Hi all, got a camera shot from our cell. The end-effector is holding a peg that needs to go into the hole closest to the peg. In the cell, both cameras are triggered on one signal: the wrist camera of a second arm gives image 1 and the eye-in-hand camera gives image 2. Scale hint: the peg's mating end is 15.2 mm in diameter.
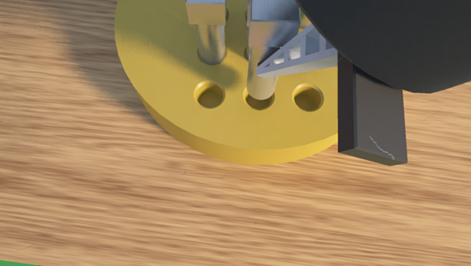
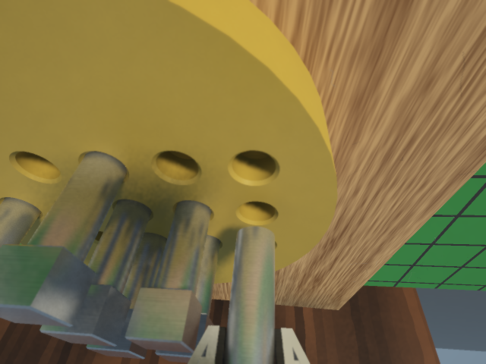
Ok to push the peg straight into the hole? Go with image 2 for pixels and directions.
Yes. It's lined up and straight, so guide it straight in.
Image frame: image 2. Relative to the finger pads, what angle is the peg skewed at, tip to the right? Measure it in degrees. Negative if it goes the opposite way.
2.4
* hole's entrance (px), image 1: [258, 95]
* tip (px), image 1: [260, 86]
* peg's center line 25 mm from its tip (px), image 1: [265, 61]
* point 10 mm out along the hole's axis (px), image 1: [260, 87]
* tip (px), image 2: [255, 236]
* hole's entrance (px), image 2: [256, 214]
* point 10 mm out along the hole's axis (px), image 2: [255, 234]
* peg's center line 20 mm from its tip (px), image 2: [253, 286]
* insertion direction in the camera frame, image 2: [0.08, -0.76, 0.65]
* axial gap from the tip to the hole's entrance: 1.07 cm
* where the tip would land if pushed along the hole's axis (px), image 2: [256, 213]
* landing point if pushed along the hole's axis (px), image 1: [258, 95]
